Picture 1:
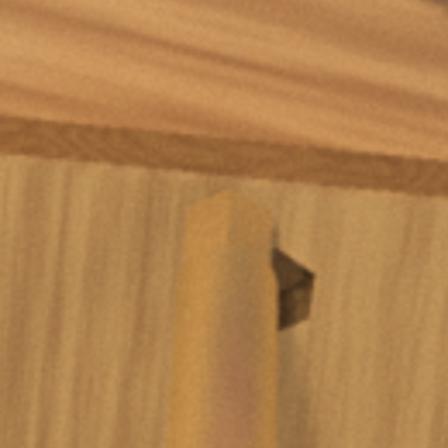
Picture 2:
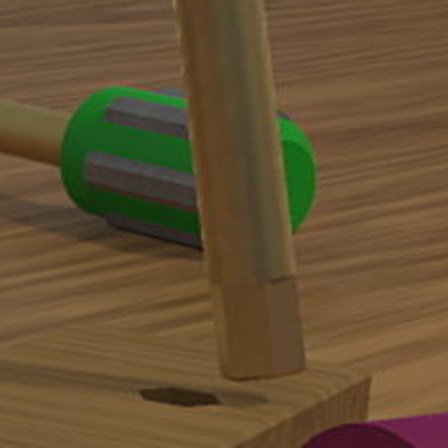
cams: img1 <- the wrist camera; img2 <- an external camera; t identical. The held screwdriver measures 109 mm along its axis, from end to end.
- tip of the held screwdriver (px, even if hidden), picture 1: (229, 227)
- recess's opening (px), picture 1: (270, 292)
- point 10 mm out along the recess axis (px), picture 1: (275, 331)
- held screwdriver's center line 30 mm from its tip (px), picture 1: (222, 424)
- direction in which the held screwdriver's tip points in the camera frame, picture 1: [0.05, -0.57, 0.82]
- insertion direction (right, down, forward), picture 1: [0.01, -0.37, 0.93]
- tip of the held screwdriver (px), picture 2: (263, 376)
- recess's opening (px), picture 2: (179, 397)
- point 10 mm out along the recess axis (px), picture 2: (188, 300)
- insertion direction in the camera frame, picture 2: [-0.05, 0.98, 0.21]
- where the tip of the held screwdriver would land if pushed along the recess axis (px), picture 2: (261, 400)
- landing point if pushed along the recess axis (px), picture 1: (228, 218)
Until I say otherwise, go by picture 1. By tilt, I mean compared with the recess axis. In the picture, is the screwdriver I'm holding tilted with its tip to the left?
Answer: No
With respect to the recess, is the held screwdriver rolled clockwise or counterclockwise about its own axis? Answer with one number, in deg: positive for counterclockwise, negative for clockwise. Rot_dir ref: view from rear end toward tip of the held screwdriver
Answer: 6
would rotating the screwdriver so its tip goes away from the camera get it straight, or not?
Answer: yes
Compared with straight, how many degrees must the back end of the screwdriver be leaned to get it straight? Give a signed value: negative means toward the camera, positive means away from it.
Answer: -13°
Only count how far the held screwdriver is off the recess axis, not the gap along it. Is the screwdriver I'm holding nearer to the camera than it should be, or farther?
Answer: It's nearer than it should be.
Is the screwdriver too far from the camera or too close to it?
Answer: Too close to the camera, by 8 mm.
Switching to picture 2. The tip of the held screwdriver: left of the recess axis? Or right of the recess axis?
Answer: right
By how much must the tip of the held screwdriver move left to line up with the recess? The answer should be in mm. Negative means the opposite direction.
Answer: 8
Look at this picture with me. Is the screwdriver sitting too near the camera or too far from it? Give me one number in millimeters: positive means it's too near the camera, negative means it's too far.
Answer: -2 mm
